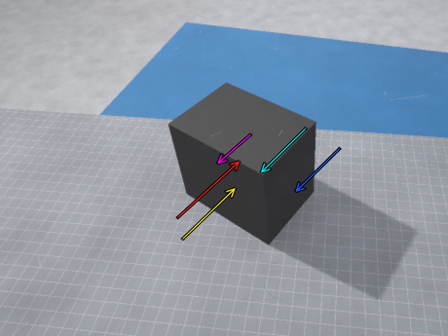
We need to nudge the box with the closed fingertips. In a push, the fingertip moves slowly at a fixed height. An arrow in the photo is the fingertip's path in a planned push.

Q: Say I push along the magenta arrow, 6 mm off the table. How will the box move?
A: It slides, and turns counterclockwise by about 30° (seen from above).
